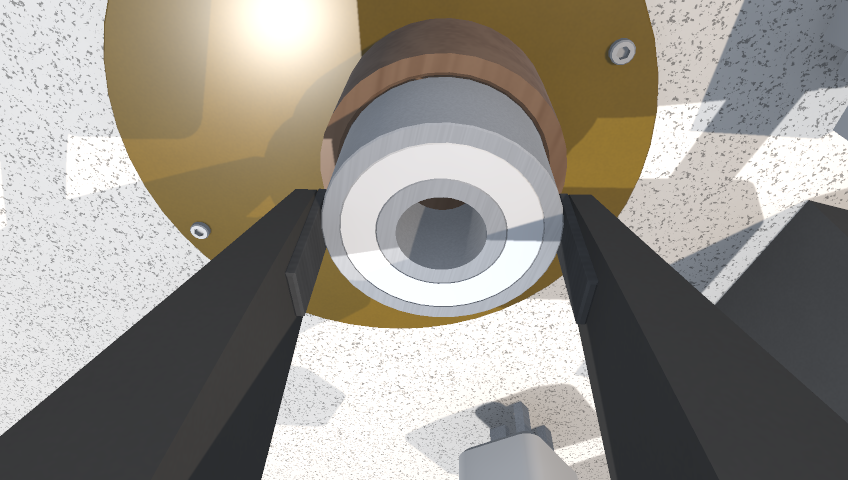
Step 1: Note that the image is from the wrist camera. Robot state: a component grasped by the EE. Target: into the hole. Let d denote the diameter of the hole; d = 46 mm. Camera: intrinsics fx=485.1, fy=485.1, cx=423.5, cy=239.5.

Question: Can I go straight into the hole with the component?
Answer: Yes. It's lined up and straight, so slide it straight in.
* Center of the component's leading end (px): (442, 178)
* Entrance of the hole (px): (442, 177)
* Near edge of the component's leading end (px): (444, 77)
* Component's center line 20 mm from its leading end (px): (441, 232)
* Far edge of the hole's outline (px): (440, 256)
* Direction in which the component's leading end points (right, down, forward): [0.04, -0.62, 0.79]

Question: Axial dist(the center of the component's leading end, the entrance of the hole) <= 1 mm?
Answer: Yes
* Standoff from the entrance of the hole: 0.2 mm
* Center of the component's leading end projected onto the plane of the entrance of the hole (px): (442, 177)
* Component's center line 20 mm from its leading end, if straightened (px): (441, 232)
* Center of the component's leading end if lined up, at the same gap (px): (442, 178)
